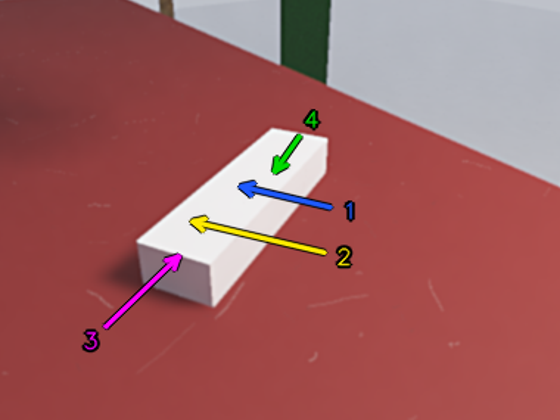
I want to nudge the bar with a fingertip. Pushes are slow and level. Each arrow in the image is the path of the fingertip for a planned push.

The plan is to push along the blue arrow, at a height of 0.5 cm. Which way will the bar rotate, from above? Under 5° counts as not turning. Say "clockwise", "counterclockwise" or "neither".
counterclockwise
